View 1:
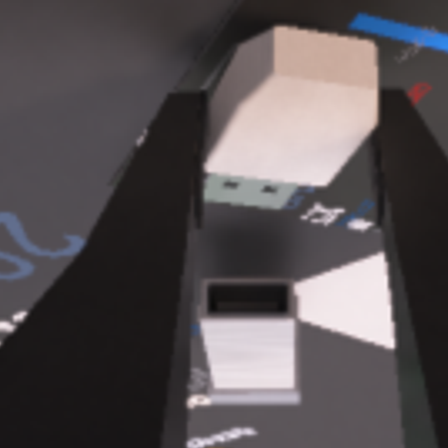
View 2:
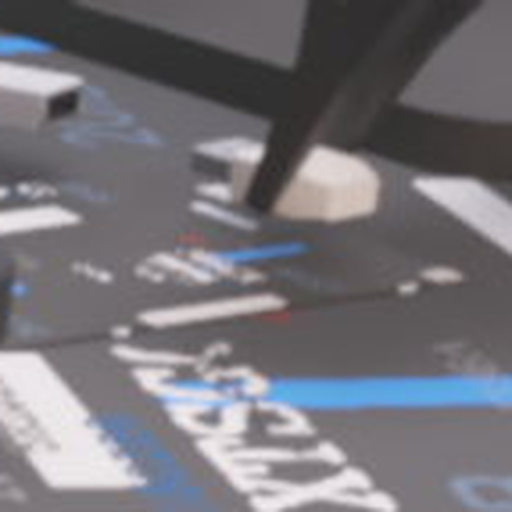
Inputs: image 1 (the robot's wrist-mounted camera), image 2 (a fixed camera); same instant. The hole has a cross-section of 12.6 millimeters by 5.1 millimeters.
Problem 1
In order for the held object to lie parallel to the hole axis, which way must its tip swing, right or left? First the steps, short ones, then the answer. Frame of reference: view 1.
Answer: Tip at (238, 189)
30 mm back along its center line: (312, 78)
If it were straight, that would be at (227, 73)
The difference has a component of 84.2 px right
At about 9.05 px/mm, that's 84.2 / 9.05 = 9.3 mm
Its tail end leans asin(9.3 / 30) = 18° that way, so its tip points left
Answer: Right

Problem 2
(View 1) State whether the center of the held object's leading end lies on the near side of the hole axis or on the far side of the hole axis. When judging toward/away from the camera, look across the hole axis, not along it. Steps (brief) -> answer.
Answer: View 1: tip at (238, 189), hole at (247, 298)
View 2: tip at (214, 154), hole at (62, 105)
Let g be the gap along the axis, d the offset away from view 1's camera, and s the offset to the right in view 1
s ≈ 0.2 mm
In view 1 it looks 14.6 mm out along the axis: 0.34 g + 0.94 d = 14.6
In view 2 it looks 29.3 mm out along the axis: 0.89 g + 0.16 d - 0.43 s = 29.3
Solving: g = 32.3 mm, d = 3.8 mm
Answer: Far side

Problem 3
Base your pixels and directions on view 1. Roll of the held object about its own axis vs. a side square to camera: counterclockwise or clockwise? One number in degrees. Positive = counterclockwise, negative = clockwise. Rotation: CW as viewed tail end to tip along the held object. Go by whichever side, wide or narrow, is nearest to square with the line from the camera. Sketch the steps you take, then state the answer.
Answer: Across its tip, its midline runs from (194, 184) to (280, 194)
Square to the camera, that would run from (201, 165) to (275, 214)
So it's rolled about 30° counterclockwise
Answer: 30
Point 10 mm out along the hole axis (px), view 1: (245, 276)
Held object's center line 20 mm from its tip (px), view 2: (293, 179)
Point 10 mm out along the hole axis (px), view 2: (109, 114)
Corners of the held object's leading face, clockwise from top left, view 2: (192, 146), (239, 138), (235, 162), (189, 171)
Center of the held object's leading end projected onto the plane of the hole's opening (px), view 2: (60, 125)
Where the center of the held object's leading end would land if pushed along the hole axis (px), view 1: (246, 275)

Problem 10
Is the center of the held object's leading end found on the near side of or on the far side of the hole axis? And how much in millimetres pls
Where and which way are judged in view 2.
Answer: 1.2 mm to the far side

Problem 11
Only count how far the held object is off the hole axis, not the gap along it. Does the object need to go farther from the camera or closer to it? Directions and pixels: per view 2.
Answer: Closer to the camera, by 1.2 mm.

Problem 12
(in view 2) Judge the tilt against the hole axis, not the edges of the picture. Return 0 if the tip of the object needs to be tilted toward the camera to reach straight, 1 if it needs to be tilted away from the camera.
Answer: 0

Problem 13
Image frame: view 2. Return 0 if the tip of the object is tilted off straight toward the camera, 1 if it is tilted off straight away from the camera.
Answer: 1
